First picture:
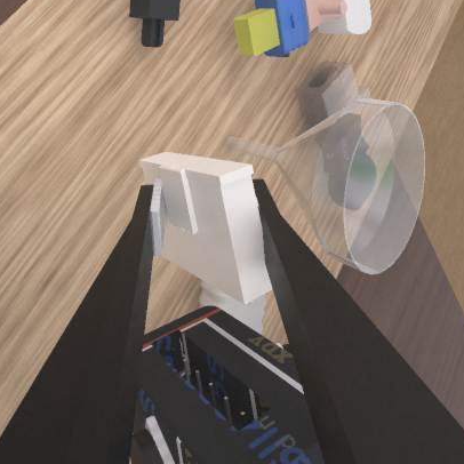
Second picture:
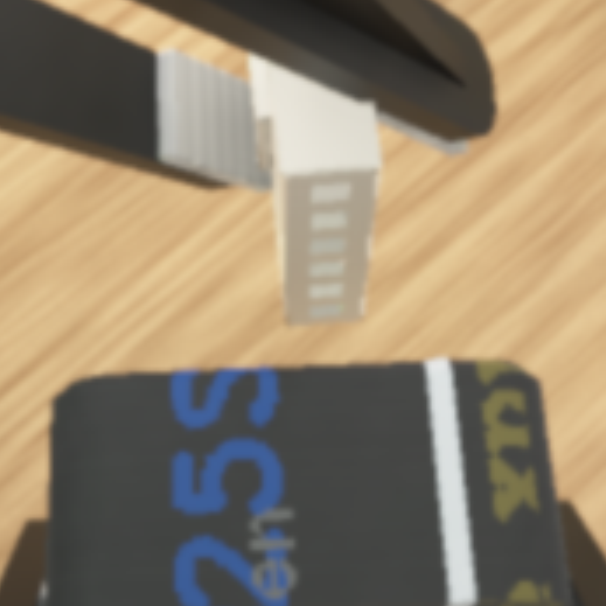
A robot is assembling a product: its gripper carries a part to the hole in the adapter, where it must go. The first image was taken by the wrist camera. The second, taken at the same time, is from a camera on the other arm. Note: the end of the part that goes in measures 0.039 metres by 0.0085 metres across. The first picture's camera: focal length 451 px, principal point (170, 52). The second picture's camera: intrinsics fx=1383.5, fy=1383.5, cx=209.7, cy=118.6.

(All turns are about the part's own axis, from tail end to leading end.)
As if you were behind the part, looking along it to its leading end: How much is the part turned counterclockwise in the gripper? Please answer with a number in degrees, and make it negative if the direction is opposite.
32

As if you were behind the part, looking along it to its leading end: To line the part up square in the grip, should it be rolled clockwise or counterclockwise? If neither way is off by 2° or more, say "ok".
Clockwise

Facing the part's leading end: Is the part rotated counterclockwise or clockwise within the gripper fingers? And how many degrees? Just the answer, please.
Clockwise, 32°

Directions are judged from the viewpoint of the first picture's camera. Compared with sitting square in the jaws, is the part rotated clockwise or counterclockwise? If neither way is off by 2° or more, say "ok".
Counterclockwise

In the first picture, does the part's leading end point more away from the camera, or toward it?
Away
